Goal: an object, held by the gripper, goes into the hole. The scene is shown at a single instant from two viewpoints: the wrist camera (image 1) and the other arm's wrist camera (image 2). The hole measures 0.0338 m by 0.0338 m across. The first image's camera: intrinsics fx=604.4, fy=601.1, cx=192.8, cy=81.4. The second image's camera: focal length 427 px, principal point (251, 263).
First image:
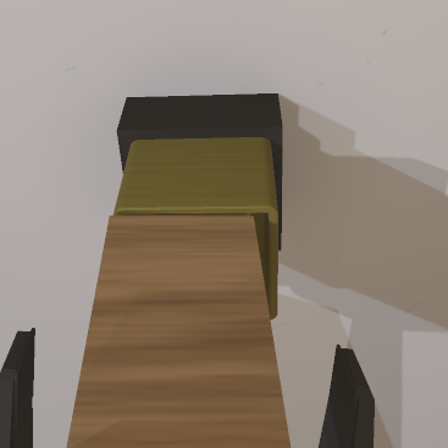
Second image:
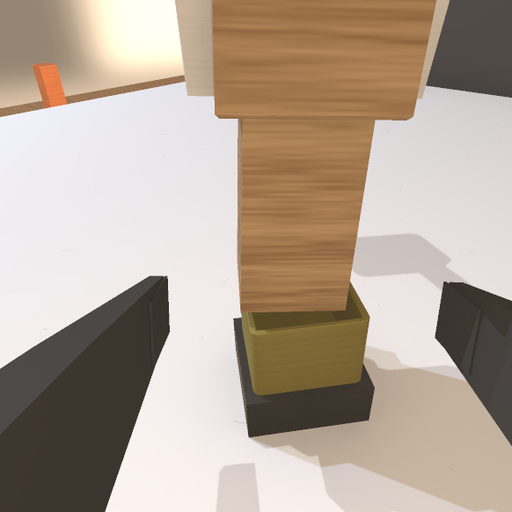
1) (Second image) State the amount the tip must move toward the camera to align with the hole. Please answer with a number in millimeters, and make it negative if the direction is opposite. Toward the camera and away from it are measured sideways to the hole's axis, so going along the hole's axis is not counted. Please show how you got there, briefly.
The second image: tip at (286, 283), hole at (298, 290)
The first image: tip at (181, 270), hole at (198, 268)
Let g be the gap along the axis, d the offset away from the second image's camera, and s the offset to the right in the second image
s ≈ -4.3 mm
In the second image it looks 2.2 mm out along the axis: 0.8 g + 0.6 d + 0.01 s = 2.2
In the first image it looks 0.8 mm out along the axis: 0.72 g - 0.69 d + 0.09 s = 0.8
Solving: g = 2.3 mm, d = 0.7 mm
=> 0.7
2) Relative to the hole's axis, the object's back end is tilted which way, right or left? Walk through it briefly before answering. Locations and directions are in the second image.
Tip at (286, 283)
50 mm back along its center line: (297, 135)
If it were straight, that would be at (287, 138)
The difference has a component of 9.1 px right
At about 3.55 px/mm, that's 9.1 / 3.55 = 2.6 mm
Its back end leans asin(2.6 / 50) = 3° that way, so its tip points left
=> right
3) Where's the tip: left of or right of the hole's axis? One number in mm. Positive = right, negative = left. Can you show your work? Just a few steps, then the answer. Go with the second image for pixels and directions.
Tip at (286, 283), hole at (298, 290)
Gap along the axis ≈ 2.3 mm
Pushed straight in, it lands at (286, 288)
Its miss has a component of 12.4 px left
Scale that way ≈ 2.91 px/mm
Offset = 12.4 / 2.91 = 4.3 mm
=> -4.3
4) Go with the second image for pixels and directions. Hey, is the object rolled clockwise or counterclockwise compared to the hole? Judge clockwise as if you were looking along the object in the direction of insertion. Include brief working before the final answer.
Across its tip, its midline runs from (238, 284) to (333, 282)
Matched to the hole, that would run from (238, 286) to (332, 281)
So it's rolled about 4° clockwise
=> clockwise
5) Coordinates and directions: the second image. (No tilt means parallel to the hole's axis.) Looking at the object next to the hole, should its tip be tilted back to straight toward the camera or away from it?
Its tip should be tilted back away from the camera.
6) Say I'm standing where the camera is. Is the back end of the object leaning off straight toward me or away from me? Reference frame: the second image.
Away
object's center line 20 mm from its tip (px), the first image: (180, 338)
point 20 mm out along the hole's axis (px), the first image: (194, 338)
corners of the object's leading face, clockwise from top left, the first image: (109, 215), (253, 215), (246, 321), (115, 321)
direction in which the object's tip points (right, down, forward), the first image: [-0.01, -0.42, 0.91]
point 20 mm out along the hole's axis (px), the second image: (300, 240)
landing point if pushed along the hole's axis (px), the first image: (182, 263)
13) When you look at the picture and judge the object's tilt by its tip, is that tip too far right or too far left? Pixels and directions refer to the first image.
The tip is too far left.
